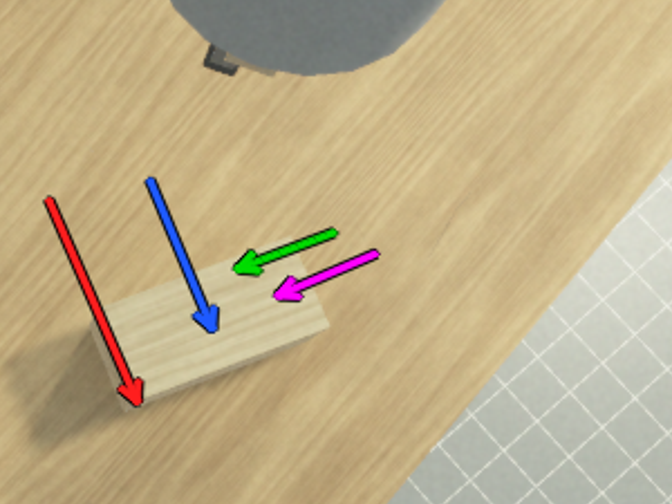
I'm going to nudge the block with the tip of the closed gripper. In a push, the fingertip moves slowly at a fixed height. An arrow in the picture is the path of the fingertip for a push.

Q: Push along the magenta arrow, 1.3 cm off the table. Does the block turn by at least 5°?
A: No
